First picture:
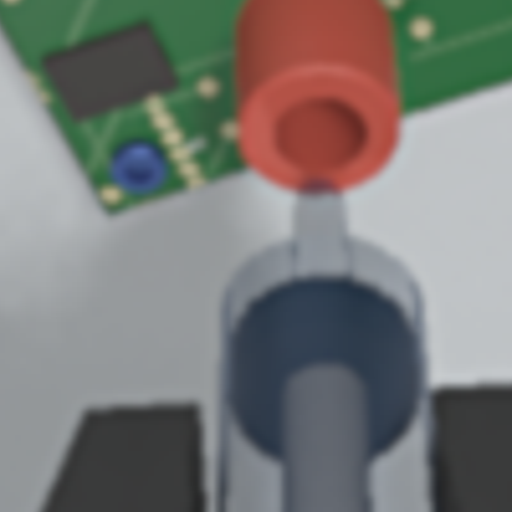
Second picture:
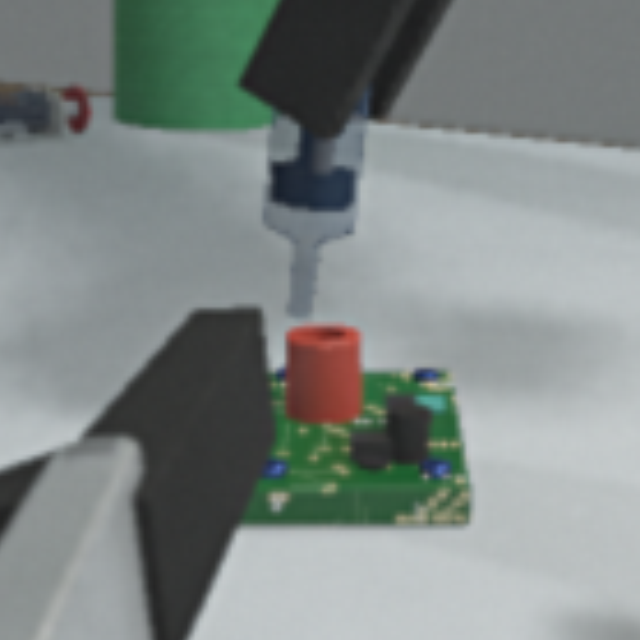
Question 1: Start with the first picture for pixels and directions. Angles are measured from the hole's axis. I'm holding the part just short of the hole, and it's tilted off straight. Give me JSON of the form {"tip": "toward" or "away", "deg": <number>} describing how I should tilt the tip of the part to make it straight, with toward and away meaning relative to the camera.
{"tip": "toward", "deg": 5}

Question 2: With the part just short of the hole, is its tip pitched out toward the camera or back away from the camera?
Back away from the camera

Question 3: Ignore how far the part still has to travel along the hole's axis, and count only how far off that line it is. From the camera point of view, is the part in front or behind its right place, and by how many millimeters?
Behind, 4.6 mm

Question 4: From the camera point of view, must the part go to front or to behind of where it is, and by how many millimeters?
To front, 4.6 mm
